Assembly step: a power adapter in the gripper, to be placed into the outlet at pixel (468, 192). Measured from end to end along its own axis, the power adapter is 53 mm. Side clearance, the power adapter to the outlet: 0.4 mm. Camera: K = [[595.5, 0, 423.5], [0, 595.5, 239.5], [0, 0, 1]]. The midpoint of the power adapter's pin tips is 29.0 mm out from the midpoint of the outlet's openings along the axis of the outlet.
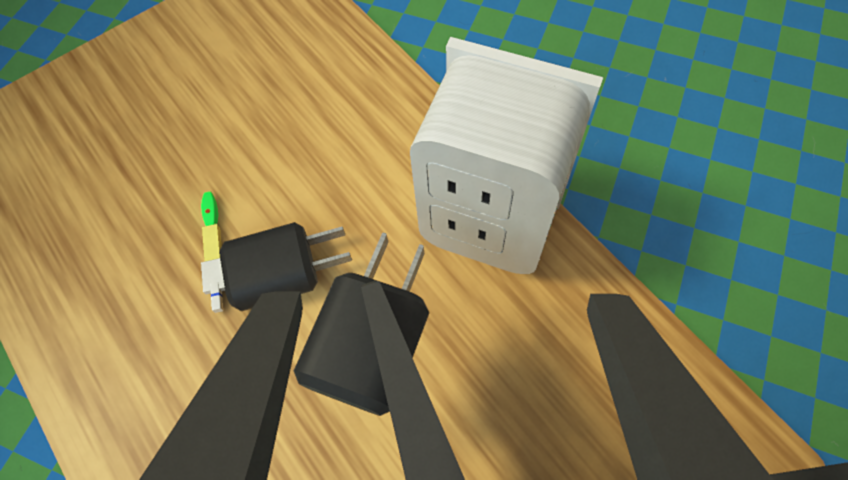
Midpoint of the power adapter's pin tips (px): (404,242)
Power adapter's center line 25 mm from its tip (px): (375,312)
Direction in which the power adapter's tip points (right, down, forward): [0.35, -0.87, 0.36]
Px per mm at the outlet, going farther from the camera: 1.4
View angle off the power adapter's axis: 70 deg
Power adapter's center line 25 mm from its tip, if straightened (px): (373,311)
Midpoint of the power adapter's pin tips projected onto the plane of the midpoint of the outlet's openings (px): (436,170)
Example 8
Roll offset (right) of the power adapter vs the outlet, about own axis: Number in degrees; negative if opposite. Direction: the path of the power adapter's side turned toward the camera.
0
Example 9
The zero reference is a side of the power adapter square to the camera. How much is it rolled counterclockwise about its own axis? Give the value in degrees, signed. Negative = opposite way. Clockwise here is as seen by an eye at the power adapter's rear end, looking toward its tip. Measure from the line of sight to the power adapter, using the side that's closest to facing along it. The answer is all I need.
13
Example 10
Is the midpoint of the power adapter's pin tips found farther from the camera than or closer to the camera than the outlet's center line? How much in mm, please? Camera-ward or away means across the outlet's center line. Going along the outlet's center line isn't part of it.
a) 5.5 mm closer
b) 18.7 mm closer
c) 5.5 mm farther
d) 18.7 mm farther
a
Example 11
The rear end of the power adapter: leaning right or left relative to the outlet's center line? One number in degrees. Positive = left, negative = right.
-2
